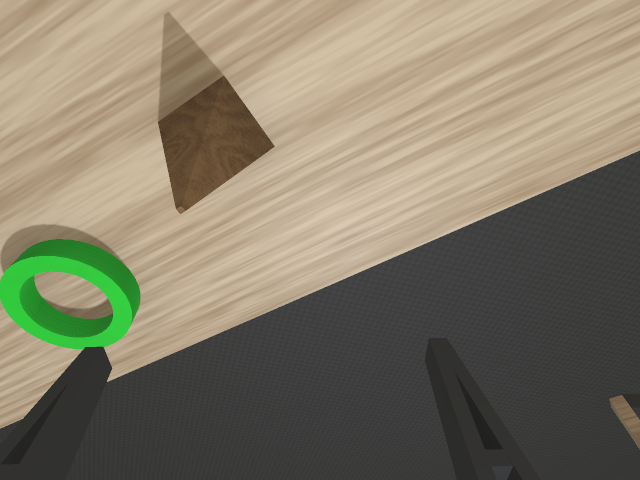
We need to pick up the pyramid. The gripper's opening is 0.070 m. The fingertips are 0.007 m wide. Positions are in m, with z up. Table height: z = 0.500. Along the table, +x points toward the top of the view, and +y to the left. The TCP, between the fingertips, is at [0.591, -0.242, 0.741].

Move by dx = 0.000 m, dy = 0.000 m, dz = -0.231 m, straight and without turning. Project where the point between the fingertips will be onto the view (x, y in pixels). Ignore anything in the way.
[293, 85]

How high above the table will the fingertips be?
0.010 m

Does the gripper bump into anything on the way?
No
